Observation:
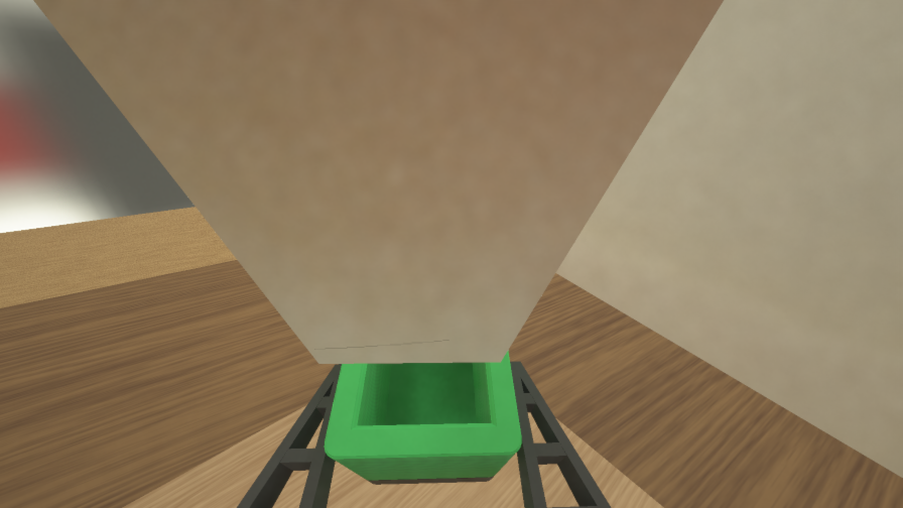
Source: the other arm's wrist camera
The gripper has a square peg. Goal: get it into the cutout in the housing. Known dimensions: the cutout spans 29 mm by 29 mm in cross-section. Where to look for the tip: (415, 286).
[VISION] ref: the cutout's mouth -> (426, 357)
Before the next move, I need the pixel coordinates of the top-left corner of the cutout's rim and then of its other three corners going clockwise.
(375, 307), (480, 306), (491, 421), (356, 424)
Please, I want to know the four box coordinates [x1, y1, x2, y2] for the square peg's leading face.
[319, 227, 500, 363]
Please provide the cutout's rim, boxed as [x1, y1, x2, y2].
[356, 306, 491, 424]
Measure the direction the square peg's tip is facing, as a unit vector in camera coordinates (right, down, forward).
[-0.08, 0.61, 0.79]
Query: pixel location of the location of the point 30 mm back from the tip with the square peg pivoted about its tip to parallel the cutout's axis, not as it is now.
(393, 108)
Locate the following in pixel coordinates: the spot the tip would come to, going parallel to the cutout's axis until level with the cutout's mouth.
(424, 357)
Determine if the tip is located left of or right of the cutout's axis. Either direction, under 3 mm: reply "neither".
neither
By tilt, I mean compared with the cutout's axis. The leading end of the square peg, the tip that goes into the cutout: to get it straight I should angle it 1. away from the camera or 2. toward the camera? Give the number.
2
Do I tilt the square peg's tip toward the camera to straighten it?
Yes.
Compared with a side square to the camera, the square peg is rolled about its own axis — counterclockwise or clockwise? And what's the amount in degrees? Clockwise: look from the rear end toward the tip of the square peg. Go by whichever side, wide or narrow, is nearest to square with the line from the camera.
clockwise, 3°
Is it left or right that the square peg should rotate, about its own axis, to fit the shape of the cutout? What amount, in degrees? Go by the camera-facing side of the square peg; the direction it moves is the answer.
left, 1°
